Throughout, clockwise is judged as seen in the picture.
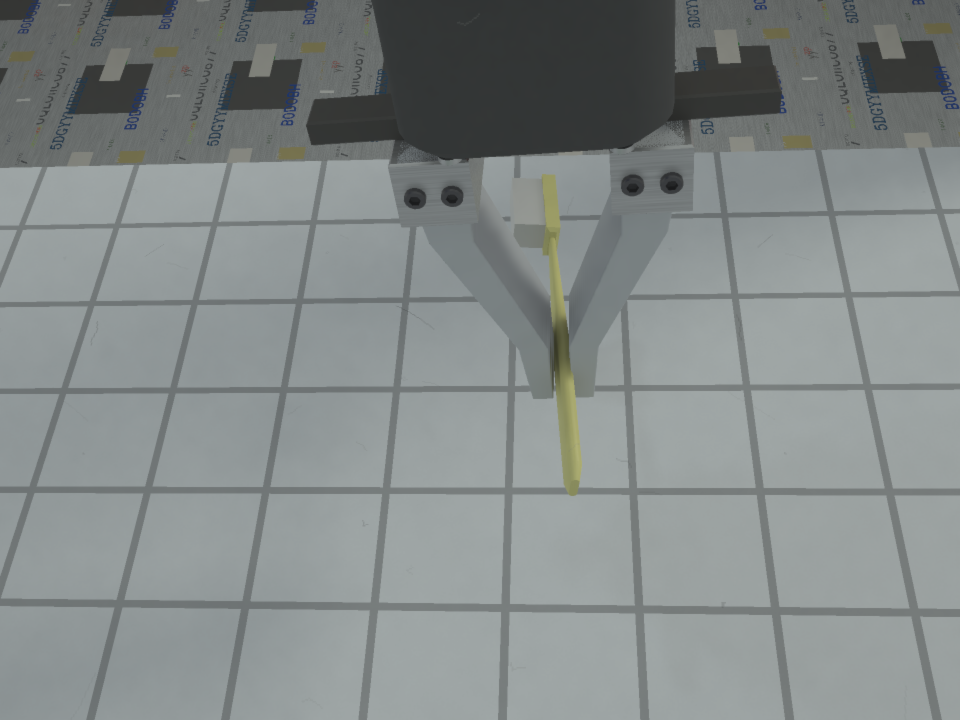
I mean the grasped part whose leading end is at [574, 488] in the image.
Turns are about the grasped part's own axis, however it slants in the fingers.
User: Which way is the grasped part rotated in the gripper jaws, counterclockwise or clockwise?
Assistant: Clockwise
